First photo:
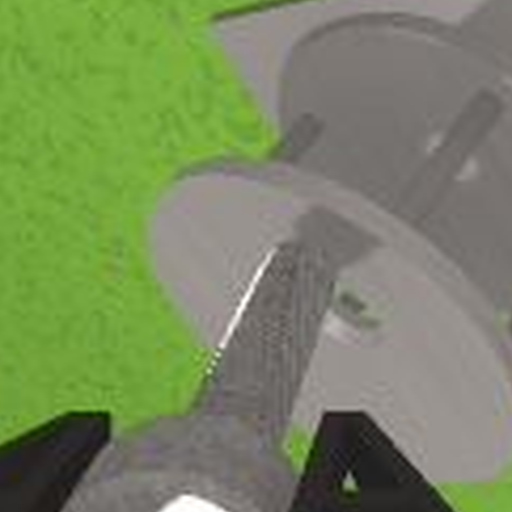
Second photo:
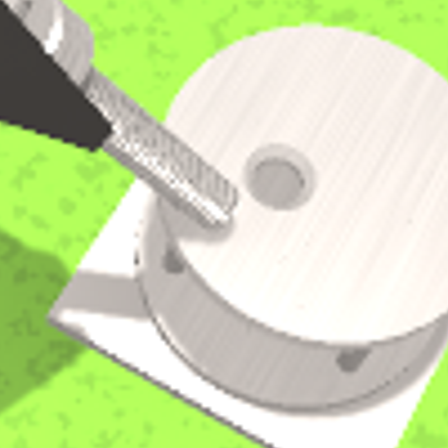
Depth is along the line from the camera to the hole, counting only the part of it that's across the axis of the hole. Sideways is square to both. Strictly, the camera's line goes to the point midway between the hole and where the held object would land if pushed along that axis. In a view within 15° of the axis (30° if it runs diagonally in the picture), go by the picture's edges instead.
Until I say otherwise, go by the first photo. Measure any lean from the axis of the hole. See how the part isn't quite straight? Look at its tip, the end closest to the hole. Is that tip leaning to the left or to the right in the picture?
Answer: Left
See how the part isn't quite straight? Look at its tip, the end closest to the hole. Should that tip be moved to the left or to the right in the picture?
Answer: Right
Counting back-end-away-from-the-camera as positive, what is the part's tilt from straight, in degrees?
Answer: -39 degrees
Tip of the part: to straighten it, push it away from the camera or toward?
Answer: Toward
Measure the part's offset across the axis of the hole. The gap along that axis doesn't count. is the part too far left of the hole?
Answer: yes
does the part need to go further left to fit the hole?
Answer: no
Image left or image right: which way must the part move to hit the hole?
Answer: Image right
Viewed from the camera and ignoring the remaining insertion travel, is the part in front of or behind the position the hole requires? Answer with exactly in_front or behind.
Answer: in_front
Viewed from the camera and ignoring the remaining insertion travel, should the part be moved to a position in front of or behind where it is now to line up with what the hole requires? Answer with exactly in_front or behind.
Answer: behind
